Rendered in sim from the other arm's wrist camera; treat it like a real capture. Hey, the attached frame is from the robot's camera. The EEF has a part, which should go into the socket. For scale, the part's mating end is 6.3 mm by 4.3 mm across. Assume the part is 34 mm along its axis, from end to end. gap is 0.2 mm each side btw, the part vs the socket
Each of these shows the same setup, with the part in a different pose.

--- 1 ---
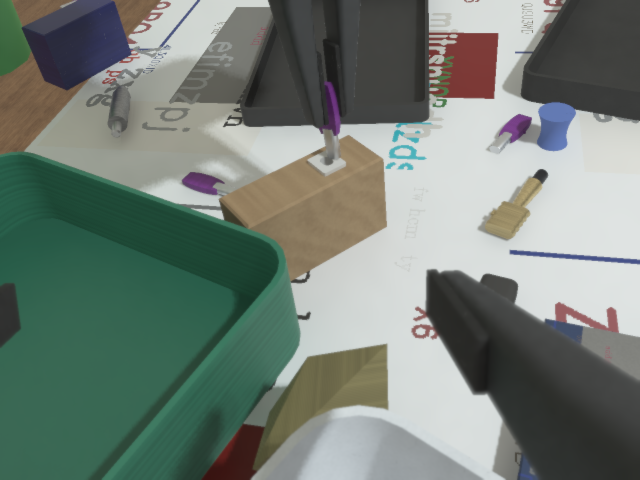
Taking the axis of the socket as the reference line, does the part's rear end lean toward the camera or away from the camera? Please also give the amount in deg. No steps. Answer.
5 degrees away
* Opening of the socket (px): [326, 161]
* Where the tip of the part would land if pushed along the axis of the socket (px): [334, 157]

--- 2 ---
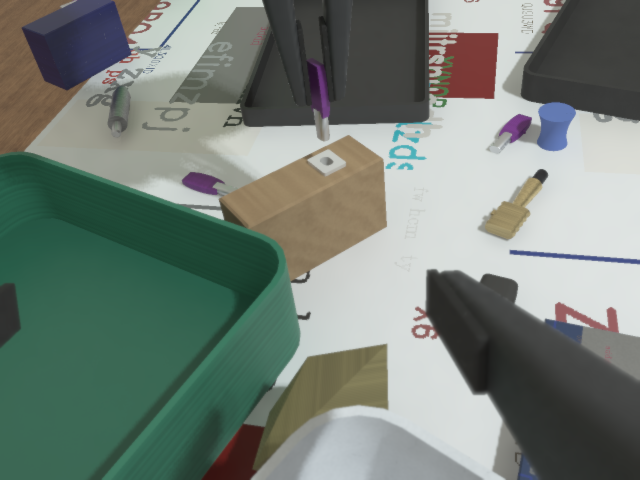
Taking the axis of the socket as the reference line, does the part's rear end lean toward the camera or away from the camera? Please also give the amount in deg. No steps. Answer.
0 degrees
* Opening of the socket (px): [326, 161]
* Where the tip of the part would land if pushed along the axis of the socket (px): [326, 160]

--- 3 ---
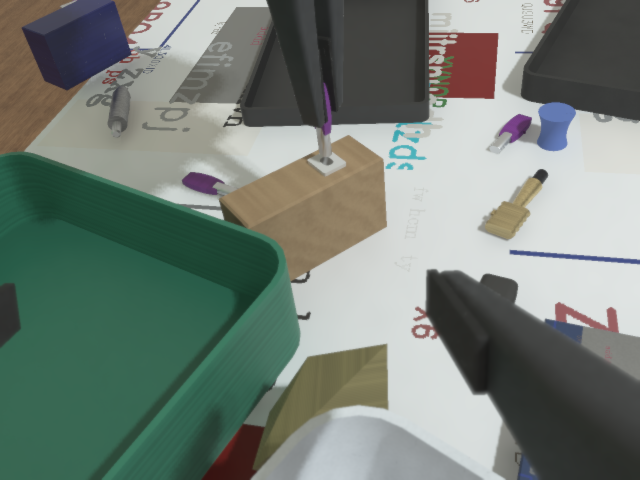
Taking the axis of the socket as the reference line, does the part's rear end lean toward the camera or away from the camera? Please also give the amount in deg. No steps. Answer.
0 degrees
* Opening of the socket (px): [326, 161]
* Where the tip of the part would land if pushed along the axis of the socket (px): [326, 161]

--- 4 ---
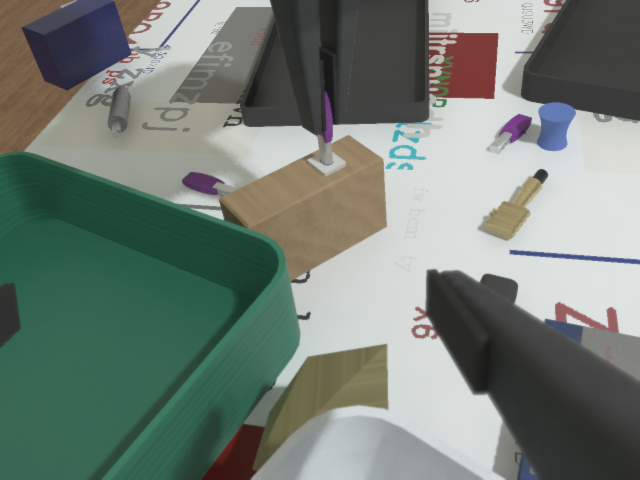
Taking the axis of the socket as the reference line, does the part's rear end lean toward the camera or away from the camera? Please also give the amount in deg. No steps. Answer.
0 degrees
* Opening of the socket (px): [326, 161]
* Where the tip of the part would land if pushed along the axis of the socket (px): [326, 161]

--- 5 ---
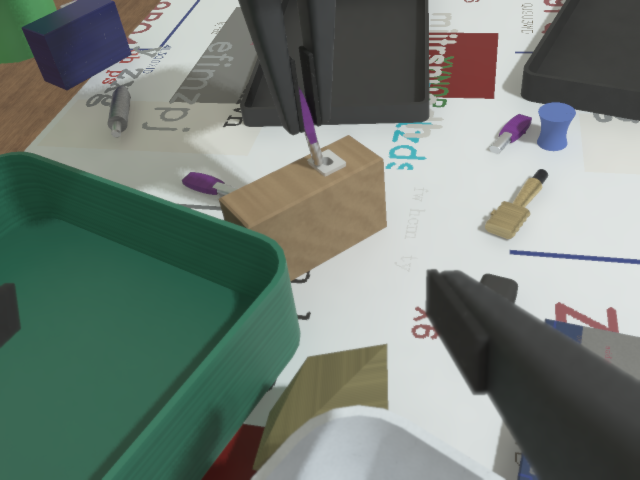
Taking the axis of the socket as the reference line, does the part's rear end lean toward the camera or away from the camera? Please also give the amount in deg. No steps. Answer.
2 degrees away
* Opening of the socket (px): [326, 161]
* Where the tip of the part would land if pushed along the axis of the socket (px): [318, 164]

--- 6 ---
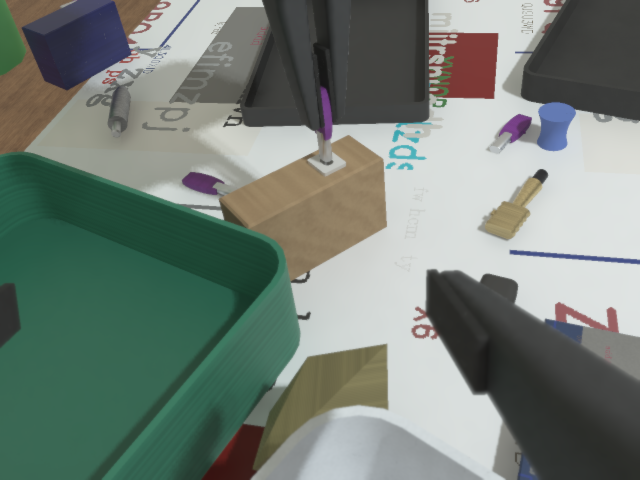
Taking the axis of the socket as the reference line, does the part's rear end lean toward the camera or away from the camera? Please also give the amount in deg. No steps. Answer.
0 degrees
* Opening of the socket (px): [326, 161]
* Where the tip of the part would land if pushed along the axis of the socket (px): [326, 161]

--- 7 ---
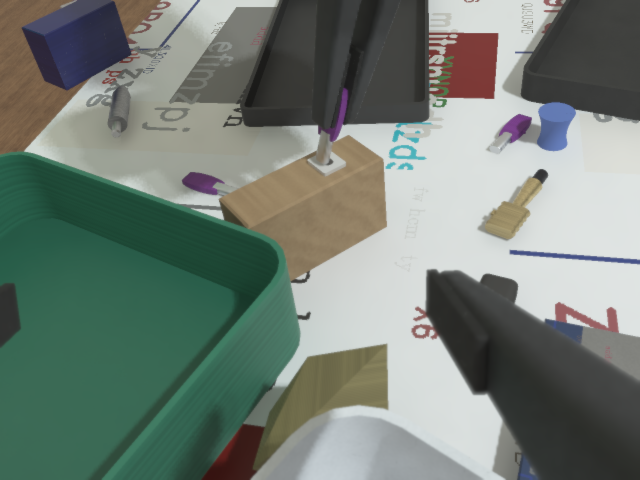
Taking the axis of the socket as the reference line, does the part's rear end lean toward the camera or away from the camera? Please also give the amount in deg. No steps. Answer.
3 degrees away
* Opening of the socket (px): [326, 161]
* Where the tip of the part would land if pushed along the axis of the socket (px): [322, 163]

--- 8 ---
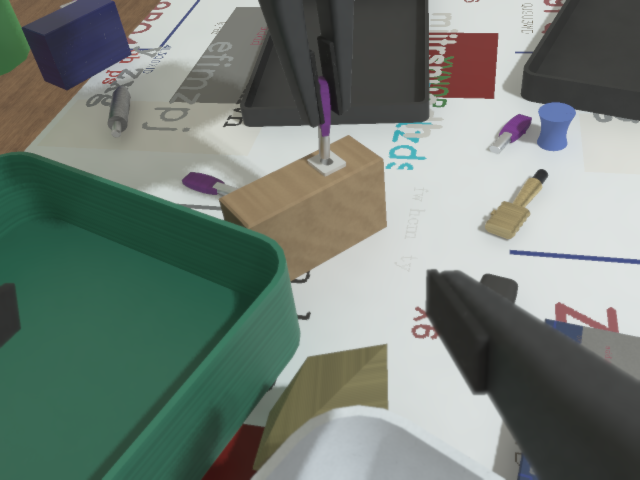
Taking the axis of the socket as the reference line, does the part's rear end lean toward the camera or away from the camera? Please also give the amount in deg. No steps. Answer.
3 degrees away
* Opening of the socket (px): [326, 161]
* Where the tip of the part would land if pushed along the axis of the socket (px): [325, 162]
